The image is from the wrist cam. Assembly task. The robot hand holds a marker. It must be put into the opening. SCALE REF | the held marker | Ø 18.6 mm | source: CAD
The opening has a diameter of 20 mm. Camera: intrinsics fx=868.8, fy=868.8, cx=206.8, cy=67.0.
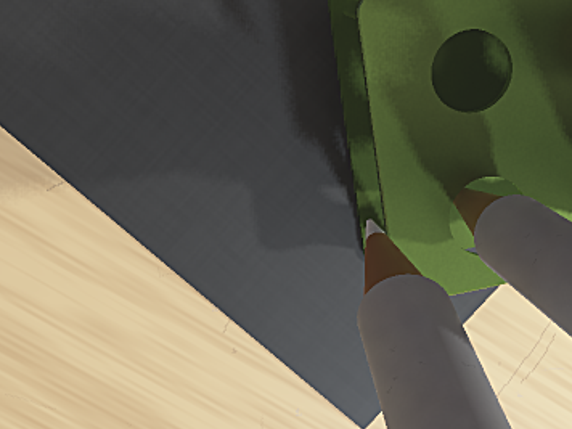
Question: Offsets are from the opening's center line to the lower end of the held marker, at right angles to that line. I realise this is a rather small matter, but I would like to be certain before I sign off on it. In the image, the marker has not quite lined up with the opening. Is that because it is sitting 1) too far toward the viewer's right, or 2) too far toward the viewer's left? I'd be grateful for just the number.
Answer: 2

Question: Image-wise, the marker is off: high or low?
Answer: Low

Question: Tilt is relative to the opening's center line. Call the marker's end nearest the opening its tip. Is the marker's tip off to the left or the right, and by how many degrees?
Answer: The right, 7°

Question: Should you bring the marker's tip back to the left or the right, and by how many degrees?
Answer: The left, 7°

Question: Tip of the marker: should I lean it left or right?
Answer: Left.

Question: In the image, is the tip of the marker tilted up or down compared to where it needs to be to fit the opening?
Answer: up

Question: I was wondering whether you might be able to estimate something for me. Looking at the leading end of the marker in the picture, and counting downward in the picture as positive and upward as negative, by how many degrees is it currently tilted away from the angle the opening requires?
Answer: -10°

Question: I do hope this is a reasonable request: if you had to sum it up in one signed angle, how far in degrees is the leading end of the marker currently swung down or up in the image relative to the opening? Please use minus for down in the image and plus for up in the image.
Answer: +10°
